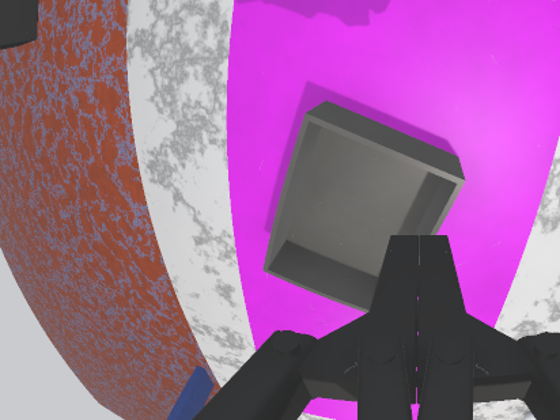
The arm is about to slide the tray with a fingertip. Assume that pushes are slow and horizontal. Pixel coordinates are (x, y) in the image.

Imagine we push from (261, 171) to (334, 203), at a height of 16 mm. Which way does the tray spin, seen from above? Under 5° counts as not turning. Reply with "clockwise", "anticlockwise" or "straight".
straight

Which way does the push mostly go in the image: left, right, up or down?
right
